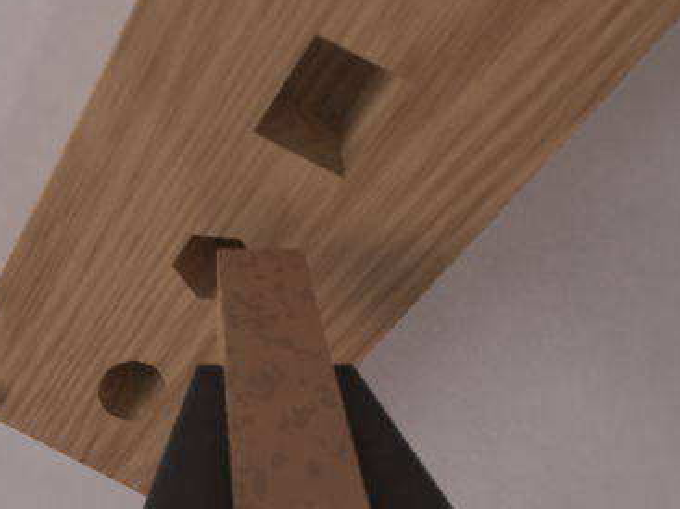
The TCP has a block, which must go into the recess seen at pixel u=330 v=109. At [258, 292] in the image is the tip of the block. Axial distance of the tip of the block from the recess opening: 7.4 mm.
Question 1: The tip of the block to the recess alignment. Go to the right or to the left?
Right
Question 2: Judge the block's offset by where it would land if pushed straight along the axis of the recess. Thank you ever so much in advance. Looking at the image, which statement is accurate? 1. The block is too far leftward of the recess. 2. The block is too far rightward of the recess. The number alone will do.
1
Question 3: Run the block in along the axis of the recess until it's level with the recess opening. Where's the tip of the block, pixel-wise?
[261, 249]
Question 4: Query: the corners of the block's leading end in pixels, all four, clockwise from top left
[217, 247], [302, 247], [297, 335], [216, 335]
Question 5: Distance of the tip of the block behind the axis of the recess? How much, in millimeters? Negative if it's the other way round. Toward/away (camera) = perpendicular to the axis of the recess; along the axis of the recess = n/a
24.5
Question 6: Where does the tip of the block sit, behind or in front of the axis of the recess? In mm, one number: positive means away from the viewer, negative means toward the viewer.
24.5
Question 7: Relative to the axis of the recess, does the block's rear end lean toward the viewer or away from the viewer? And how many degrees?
Toward, 4.5 degrees
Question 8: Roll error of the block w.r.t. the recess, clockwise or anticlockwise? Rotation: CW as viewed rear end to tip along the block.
Anticlockwise
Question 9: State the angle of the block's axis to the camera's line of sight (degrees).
44.3 degrees
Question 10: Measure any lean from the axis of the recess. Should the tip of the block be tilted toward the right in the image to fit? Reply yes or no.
yes
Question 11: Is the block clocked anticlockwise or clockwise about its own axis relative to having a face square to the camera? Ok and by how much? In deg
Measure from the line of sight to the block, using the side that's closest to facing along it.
Clockwise, 8.6 degrees
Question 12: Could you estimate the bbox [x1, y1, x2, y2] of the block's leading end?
[216, 247, 302, 335]
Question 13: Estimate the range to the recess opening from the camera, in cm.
8.6 cm
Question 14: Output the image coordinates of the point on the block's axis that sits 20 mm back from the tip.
[281, 445]
